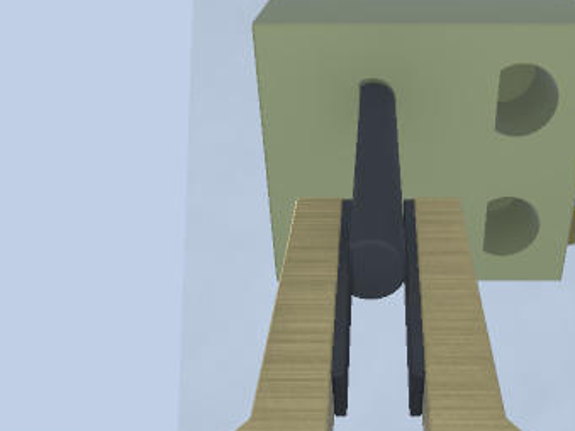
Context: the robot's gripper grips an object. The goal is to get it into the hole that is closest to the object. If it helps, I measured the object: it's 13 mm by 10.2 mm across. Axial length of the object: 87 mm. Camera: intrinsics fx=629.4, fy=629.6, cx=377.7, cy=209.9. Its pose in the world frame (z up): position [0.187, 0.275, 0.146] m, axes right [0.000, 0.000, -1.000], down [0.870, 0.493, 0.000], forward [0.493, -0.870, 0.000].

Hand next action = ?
It's lined up and straight, so push it straight in.
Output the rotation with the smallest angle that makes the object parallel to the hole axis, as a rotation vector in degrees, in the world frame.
[0, 0, 0]
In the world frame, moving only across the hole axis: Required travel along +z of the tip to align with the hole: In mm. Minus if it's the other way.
+0.2
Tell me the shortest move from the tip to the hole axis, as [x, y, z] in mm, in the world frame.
[0.0, 0.0, 0.2]
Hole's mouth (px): [372, 101]
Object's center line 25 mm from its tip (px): [373, 135]
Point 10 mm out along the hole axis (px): [372, 113]
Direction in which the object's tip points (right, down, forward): [0.00, -0.49, 0.87]
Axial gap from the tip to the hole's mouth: 1.4 mm
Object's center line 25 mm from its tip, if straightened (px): [373, 135]
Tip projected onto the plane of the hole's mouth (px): [373, 101]
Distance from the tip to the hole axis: 0.2 mm
